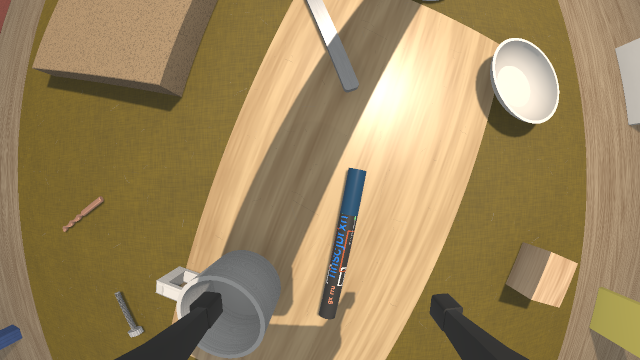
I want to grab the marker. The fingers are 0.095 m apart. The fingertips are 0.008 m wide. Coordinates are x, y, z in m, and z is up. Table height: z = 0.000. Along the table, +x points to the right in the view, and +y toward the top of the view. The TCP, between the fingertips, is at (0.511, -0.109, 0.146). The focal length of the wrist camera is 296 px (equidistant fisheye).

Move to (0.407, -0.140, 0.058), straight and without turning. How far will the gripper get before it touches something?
About 0.127 m

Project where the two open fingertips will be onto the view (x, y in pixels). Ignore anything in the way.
(148, 279) and (252, 292)

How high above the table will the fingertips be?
0.058 m
